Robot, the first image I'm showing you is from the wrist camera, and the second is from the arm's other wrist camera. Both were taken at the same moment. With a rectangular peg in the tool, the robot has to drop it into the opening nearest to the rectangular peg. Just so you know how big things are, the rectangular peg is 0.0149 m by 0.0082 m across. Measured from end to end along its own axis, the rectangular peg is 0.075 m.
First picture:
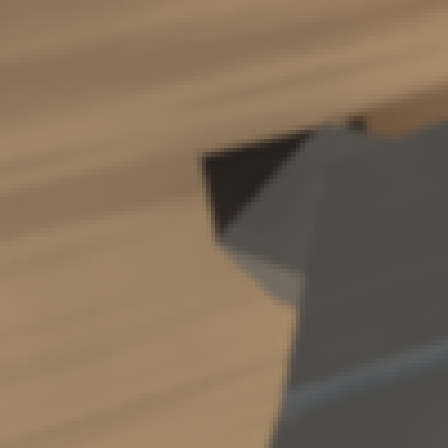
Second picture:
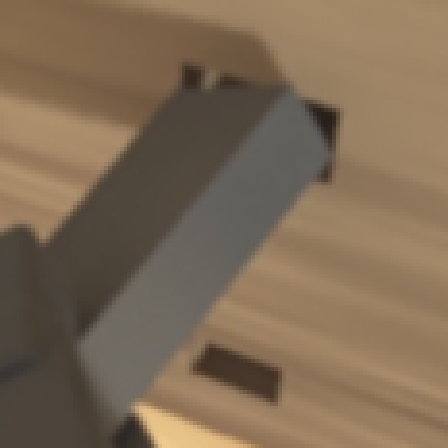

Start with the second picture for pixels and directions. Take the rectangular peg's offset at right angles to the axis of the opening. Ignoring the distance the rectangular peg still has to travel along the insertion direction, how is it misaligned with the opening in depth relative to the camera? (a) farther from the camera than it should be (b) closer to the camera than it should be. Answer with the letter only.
b
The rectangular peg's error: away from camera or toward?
Toward the camera.
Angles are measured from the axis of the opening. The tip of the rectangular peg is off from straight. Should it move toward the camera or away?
away
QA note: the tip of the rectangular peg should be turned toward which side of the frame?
Left
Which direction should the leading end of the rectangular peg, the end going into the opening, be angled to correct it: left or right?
left
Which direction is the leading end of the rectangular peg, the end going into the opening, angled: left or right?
right
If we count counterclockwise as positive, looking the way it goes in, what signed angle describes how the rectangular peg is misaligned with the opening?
31°
